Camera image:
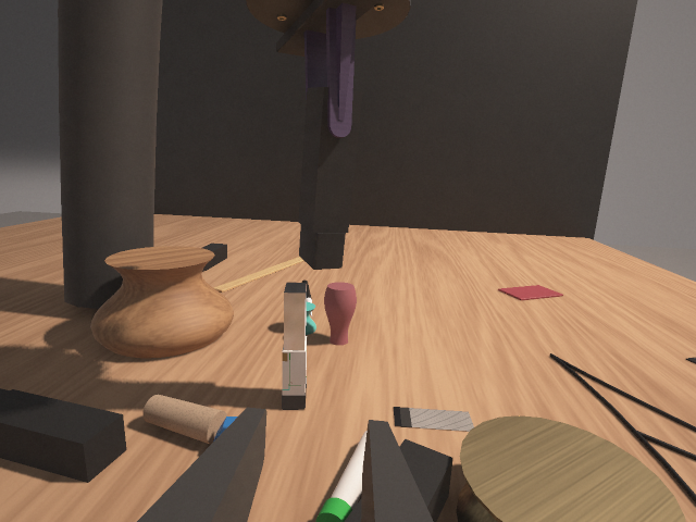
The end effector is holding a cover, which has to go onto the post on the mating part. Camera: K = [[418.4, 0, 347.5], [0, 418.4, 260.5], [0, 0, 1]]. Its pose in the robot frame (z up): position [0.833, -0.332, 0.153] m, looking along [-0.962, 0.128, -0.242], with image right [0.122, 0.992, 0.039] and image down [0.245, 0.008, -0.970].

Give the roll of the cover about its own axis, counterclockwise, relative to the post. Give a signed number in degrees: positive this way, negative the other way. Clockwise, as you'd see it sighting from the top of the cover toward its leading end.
22
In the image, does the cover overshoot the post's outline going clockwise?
No.
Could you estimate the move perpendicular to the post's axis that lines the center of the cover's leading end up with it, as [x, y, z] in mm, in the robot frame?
[-2.7, -14.0, 0.0]
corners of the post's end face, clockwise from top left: (286, 282), (306, 282), (305, 293), (283, 292)
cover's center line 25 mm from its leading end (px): (323, 220)
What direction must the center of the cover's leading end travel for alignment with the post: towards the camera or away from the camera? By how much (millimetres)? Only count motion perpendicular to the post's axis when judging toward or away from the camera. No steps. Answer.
2.2 mm away
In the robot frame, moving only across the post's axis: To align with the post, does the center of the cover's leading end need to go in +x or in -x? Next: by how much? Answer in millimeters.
2.7 mm -x
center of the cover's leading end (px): (319, 261)
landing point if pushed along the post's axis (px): (319, 288)
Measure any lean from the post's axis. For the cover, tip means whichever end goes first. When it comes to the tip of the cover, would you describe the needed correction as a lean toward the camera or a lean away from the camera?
Toward
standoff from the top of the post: 16.7 mm
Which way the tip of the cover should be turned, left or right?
It should be turned to the right.
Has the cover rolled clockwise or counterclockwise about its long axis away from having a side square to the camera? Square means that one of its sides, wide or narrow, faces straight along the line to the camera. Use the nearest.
counterclockwise
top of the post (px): (295, 287)
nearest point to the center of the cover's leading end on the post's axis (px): (295, 260)
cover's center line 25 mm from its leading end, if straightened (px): (320, 219)
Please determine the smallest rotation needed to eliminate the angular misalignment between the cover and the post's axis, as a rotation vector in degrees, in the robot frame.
[3, -4, 0]
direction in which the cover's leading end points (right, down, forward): [-0.10, 0.95, 0.31]
